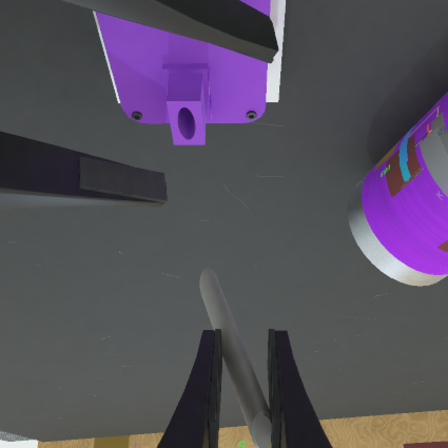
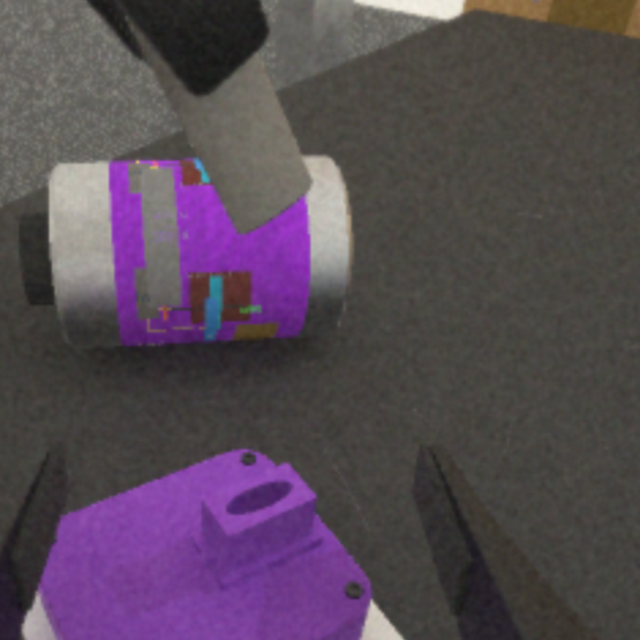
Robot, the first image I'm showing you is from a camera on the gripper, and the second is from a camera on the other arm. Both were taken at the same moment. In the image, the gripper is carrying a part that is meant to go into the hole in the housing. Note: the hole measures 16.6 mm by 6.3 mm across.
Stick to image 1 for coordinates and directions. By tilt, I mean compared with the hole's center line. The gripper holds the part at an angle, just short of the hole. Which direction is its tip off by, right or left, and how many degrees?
Left, 14 degrees

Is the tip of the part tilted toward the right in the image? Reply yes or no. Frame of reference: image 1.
no

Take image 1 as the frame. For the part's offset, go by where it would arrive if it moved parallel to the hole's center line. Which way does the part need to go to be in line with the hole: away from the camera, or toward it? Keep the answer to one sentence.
It needs to go toward the camera.

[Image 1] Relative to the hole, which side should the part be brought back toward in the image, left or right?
Left

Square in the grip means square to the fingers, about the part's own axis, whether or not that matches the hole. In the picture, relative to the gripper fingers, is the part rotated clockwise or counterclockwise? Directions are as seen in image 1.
It's rotated counterclockwise.

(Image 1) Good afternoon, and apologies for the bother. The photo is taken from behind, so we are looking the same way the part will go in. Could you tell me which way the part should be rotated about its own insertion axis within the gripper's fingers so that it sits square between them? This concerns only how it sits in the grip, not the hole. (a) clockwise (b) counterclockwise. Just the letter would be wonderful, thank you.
a

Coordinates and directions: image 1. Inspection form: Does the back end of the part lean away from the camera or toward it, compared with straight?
The back end leans 24° toward the camera.

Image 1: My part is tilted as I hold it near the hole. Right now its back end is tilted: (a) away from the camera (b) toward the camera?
b

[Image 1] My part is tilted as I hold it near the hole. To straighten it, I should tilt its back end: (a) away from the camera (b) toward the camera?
a
